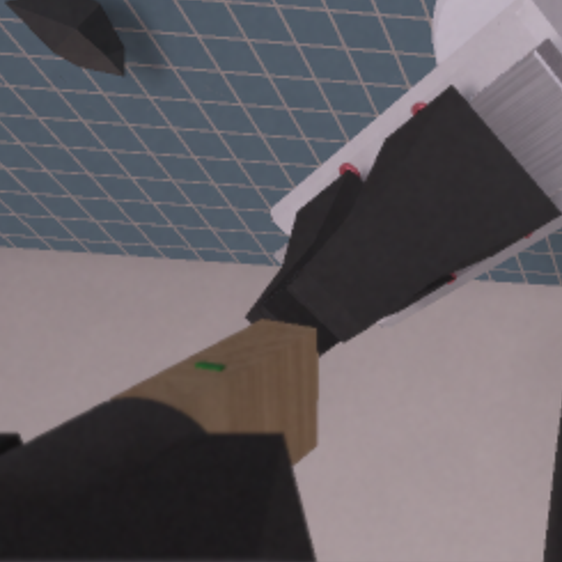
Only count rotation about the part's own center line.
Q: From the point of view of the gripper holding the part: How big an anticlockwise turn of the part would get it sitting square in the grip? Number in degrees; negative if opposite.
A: 11
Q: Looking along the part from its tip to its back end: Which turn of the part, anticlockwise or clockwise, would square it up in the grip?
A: clockwise
